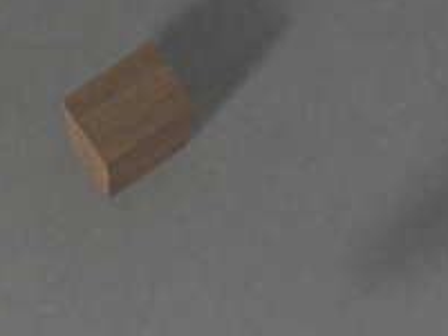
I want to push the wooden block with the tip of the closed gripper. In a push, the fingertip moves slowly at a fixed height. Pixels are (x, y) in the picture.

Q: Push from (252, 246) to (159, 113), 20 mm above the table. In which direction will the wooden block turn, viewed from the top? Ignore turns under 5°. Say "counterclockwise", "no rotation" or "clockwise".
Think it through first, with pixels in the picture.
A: In the picture, it goes mostly up.
The center of mass is at (128, 125). Projected to the push's height, it's at (128, 117).
The push's line passes right of the center of mass.
Pushing up, right of the center of mass, turns it counterclockwise.
Answer: counterclockwise
